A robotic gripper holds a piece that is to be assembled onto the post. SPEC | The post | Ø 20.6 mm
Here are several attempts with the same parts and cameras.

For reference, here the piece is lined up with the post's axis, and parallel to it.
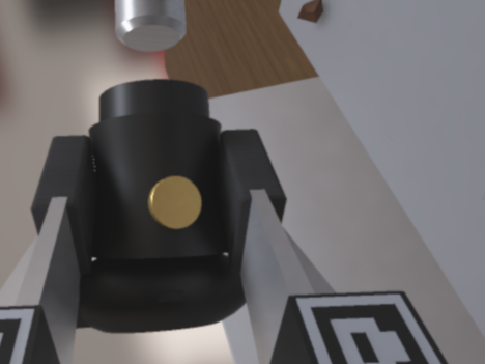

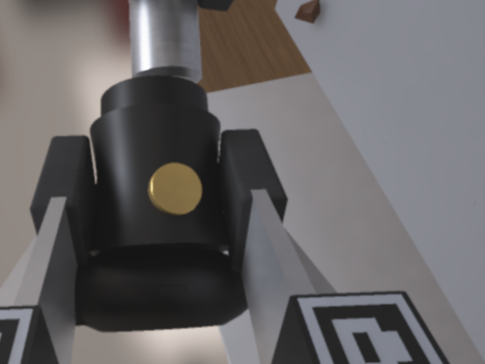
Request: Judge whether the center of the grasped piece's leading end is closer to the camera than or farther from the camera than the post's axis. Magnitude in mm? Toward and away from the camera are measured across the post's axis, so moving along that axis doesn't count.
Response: 0.4 mm closer

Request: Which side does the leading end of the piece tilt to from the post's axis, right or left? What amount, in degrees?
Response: 0°

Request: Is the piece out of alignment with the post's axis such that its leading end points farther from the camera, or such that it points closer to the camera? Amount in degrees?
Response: 10° farther

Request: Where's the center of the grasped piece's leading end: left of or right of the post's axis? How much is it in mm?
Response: 4.0 mm left
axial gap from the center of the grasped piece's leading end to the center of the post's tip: 4.8 mm

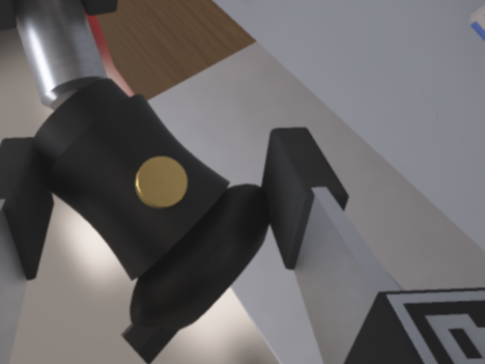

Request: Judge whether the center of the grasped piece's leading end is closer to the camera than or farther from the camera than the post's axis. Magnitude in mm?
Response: 4.1 mm closer

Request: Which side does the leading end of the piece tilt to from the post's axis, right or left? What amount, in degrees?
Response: 25° left

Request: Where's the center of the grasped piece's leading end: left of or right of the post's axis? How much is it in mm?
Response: 3.0 mm left
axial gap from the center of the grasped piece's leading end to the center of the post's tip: 6.4 mm

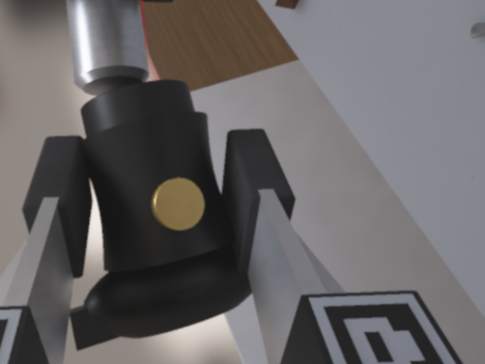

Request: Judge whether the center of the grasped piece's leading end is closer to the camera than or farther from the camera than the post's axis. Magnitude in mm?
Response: 2.5 mm farther

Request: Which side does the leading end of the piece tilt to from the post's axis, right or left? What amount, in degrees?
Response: 6° left

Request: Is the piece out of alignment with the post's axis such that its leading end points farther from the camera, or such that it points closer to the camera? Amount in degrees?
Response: 2° closer

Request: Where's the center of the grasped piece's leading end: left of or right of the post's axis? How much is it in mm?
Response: 5.5 mm right
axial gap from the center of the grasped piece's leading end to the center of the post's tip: 3.5 mm

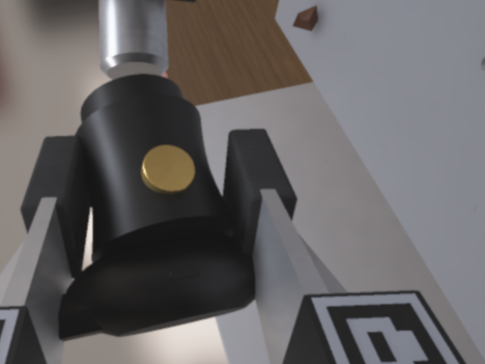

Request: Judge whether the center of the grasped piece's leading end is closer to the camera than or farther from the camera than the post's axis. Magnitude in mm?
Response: 1.6 mm farther

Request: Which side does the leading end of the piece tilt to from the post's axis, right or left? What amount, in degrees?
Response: 10° left

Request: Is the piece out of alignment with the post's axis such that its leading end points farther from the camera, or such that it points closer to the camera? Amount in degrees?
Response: 18° farther

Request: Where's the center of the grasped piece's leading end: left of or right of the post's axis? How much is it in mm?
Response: 1.0 mm left
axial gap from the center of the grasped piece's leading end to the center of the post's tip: 10.3 mm

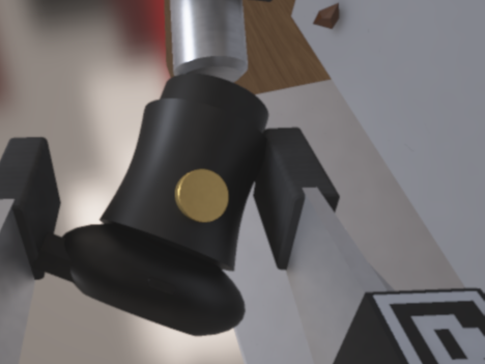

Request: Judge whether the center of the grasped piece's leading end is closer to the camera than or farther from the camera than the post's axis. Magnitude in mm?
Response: 4.3 mm farther

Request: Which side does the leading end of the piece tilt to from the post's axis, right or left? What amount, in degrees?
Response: 21° right

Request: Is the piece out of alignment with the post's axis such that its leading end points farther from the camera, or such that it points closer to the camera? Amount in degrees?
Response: 10° farther

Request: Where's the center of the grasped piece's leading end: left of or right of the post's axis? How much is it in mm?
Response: 0.8 mm right
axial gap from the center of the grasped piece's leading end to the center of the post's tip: 6.1 mm

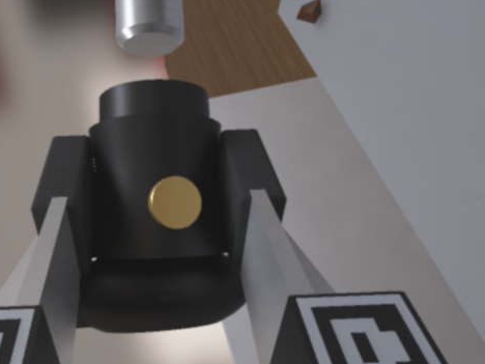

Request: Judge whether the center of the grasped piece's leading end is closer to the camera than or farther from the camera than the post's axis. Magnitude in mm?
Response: 4.4 mm closer

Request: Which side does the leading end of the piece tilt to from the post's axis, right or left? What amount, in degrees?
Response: 0°

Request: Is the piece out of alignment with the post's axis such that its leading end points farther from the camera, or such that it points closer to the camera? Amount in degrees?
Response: 0°

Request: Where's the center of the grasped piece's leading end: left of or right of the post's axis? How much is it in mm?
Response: 0.2 mm right
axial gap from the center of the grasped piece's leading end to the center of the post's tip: 18.2 mm

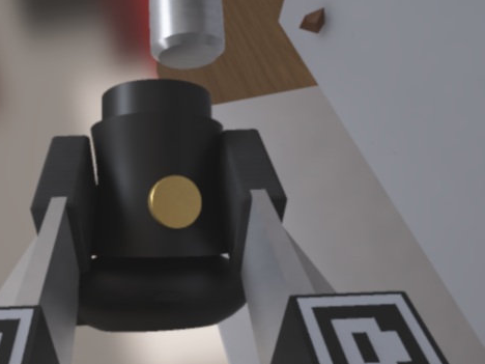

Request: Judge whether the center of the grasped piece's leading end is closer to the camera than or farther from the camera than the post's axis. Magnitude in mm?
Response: 4.2 mm farther

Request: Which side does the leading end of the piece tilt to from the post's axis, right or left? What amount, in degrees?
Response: 1° right

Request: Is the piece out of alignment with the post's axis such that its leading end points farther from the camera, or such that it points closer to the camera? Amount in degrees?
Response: 0°

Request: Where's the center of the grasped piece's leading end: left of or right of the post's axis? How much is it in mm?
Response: 9.4 mm left
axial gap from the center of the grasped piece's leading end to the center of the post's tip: 10.2 mm
